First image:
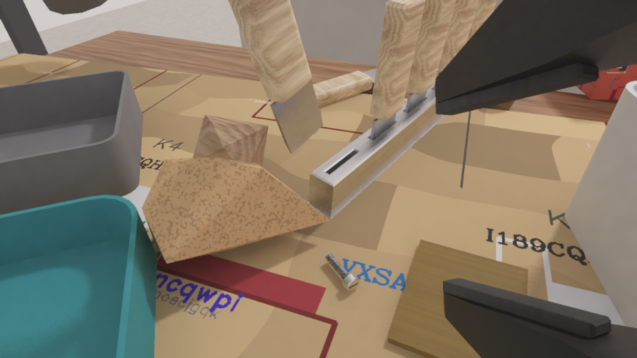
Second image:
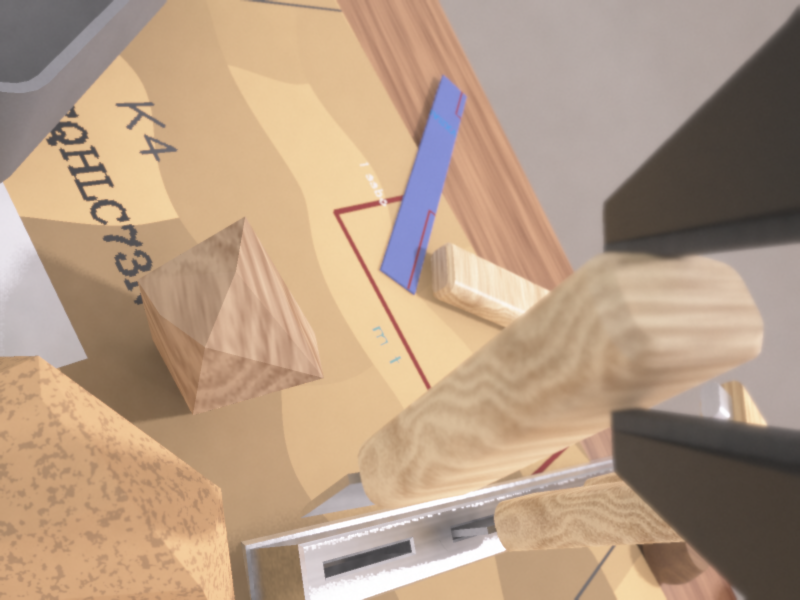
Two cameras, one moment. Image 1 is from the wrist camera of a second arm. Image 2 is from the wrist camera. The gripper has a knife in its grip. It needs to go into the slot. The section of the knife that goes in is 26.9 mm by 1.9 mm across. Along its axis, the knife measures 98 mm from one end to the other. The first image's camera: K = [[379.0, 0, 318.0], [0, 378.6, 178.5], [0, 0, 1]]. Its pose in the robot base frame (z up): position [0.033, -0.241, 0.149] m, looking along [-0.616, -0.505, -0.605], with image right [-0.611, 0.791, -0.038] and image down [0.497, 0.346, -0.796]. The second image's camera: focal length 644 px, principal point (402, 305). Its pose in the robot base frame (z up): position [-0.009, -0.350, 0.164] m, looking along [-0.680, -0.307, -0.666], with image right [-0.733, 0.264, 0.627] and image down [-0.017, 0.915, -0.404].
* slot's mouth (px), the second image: (372, 557)
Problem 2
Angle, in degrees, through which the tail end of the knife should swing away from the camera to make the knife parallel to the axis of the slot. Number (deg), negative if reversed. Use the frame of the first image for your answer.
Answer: 5
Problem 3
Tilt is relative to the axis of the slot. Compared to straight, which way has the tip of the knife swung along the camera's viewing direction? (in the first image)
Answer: Away from the camera
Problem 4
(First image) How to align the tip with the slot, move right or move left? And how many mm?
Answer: right, 20.2 mm
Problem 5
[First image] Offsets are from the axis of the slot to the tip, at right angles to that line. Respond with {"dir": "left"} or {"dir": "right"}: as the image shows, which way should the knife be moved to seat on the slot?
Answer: {"dir": "right"}
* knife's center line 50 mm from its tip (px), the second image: (465, 438)
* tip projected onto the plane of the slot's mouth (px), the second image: (312, 512)
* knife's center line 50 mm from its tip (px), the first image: (278, 54)
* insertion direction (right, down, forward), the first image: [-0.04, 0.75, 0.65]
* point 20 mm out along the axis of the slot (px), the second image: (425, 554)
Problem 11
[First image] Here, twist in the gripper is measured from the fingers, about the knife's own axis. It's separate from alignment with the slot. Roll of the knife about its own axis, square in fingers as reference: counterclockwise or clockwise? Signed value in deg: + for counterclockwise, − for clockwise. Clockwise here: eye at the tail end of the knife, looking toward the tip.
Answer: -1
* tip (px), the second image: (354, 506)
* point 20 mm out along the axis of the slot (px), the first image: (345, 131)
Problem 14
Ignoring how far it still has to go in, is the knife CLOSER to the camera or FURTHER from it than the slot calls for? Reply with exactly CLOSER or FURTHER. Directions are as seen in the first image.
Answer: CLOSER
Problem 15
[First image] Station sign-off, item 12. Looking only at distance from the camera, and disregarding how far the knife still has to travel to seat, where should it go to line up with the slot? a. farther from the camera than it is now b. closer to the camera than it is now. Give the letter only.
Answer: a
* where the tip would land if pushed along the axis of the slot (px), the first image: (306, 163)
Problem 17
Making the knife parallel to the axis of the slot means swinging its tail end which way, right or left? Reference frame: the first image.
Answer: right
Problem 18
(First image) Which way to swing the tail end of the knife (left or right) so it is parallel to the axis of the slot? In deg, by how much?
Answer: right, 16°
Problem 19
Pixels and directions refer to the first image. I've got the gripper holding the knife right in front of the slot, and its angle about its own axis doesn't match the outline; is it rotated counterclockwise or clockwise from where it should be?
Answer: It's rotated 3° clockwise from where it should be.
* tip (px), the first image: (307, 139)
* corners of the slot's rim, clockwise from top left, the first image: (324, 171), (354, 148), (358, 151), (329, 173)
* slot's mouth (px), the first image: (342, 160)
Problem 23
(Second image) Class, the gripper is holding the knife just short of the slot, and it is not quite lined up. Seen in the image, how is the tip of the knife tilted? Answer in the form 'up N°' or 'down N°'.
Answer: down 8°
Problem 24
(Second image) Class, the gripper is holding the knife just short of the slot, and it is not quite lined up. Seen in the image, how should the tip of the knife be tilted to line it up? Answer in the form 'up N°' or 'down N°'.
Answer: up 8°
